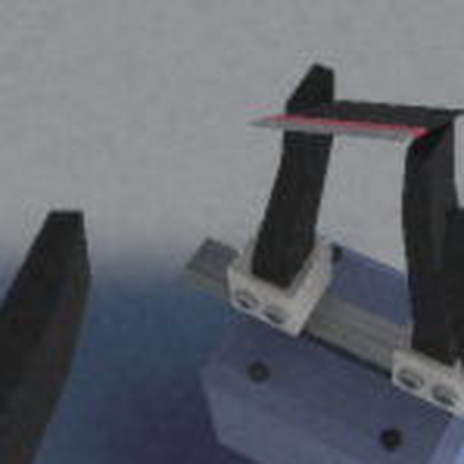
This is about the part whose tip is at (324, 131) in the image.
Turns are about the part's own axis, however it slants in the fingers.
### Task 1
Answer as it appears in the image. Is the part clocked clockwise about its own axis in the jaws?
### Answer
no
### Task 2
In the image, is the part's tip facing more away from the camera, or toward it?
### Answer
toward
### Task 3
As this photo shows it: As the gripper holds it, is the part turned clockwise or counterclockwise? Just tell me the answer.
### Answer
counterclockwise
